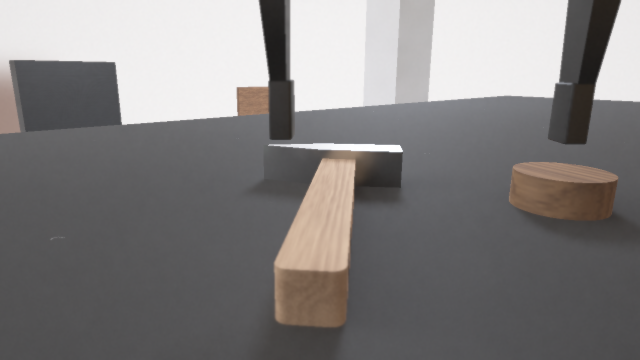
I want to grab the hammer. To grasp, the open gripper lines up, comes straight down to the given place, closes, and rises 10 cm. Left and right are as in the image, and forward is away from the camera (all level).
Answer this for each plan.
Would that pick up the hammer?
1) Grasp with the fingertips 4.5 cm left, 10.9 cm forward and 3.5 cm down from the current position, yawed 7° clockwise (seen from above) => Yes
